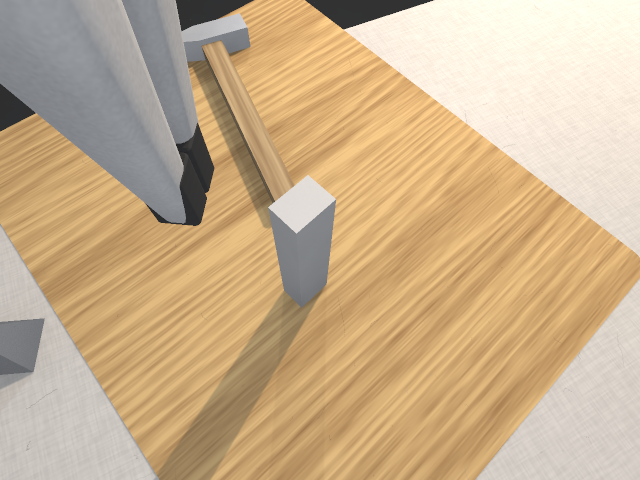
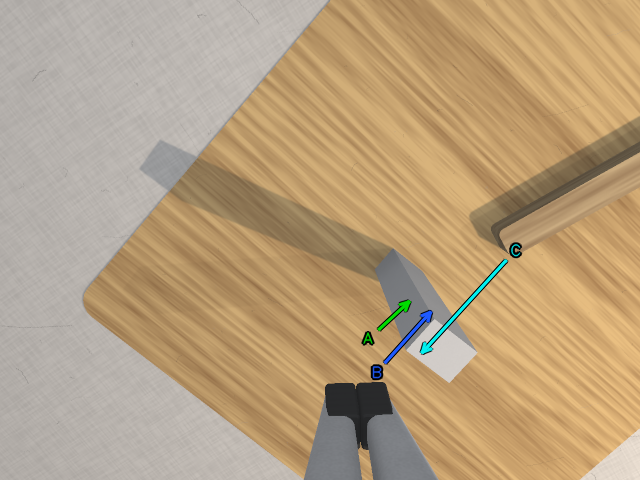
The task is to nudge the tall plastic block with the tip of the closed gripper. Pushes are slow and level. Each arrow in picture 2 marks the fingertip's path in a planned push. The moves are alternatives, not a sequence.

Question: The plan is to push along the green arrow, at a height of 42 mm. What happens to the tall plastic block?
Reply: It starts to tip over.

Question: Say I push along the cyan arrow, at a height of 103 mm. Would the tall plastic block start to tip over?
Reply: Yes.

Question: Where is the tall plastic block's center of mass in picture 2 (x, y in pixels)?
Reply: (415, 302)
